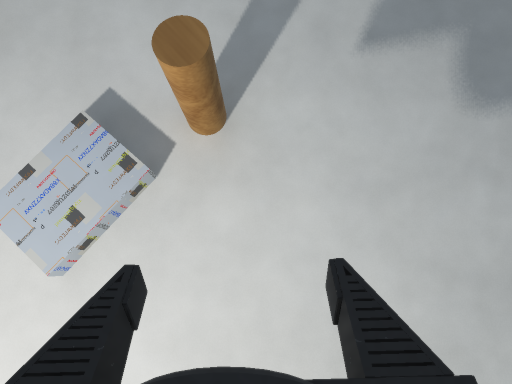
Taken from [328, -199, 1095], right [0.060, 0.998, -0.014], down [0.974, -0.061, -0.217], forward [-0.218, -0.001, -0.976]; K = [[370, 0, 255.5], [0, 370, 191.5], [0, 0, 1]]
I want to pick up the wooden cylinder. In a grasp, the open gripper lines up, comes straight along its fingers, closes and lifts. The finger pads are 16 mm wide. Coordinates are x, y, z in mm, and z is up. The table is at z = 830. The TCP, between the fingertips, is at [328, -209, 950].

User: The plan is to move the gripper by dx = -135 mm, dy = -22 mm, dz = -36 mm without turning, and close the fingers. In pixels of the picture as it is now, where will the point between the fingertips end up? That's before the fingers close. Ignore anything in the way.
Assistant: [188, 28]

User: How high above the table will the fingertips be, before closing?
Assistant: 85 mm

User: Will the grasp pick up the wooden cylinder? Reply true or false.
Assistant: true

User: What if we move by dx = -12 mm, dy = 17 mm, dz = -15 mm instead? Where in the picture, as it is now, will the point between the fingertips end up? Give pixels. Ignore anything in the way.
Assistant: [276, 244]

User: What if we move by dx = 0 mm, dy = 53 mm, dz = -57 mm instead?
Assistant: [342, 268]

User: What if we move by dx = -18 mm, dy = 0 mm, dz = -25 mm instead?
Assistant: [237, 234]

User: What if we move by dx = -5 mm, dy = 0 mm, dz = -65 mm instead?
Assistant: [242, 266]

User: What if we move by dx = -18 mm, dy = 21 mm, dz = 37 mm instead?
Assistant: [296, 210]

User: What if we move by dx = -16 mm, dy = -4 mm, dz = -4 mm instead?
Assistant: [224, 234]

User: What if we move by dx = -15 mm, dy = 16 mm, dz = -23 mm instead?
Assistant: [272, 238]

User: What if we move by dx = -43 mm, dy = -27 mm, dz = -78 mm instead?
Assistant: [196, 205]
